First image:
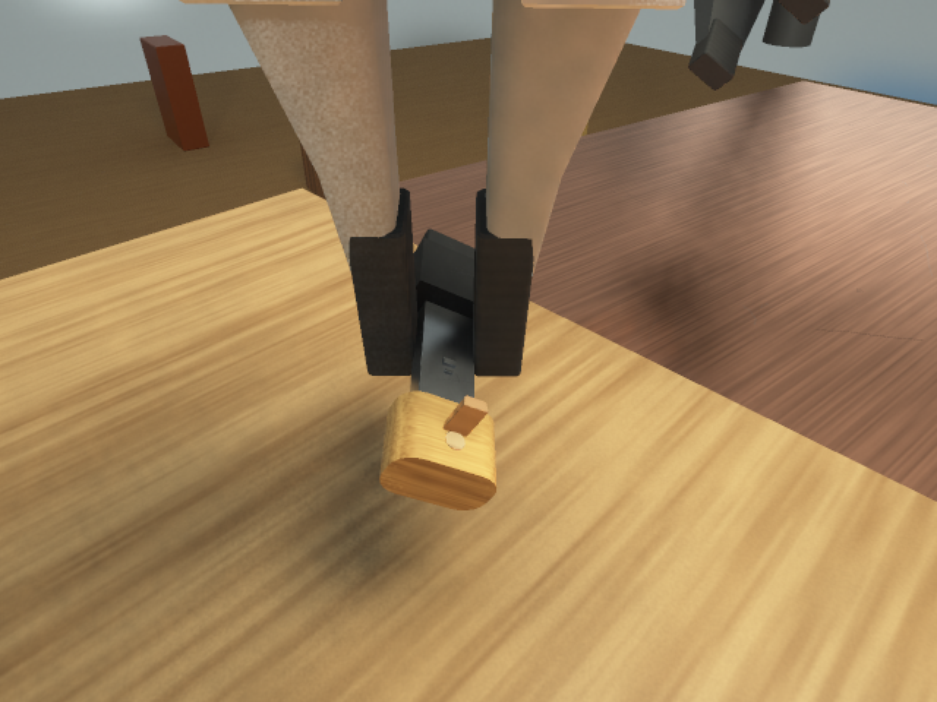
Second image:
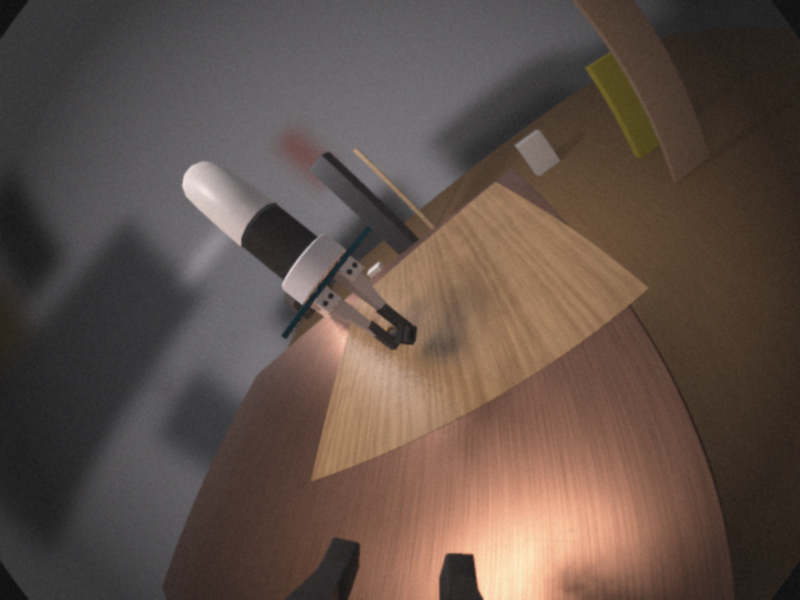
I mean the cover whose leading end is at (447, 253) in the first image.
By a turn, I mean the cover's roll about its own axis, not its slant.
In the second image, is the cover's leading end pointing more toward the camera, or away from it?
Toward
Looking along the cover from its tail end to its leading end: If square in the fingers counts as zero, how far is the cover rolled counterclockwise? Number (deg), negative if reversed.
-27
